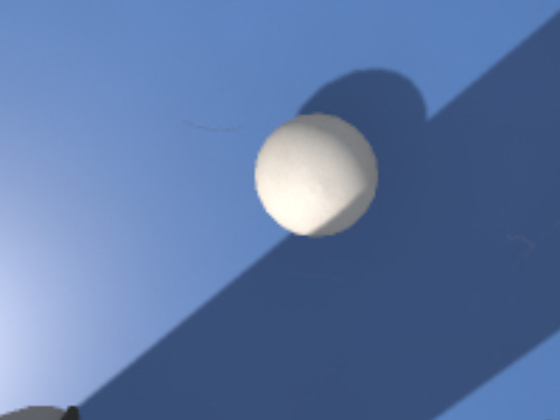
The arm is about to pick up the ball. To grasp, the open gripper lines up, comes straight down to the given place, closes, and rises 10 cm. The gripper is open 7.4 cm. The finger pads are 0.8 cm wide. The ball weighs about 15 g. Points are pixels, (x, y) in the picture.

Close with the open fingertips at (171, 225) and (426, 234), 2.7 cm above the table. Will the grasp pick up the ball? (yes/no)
no
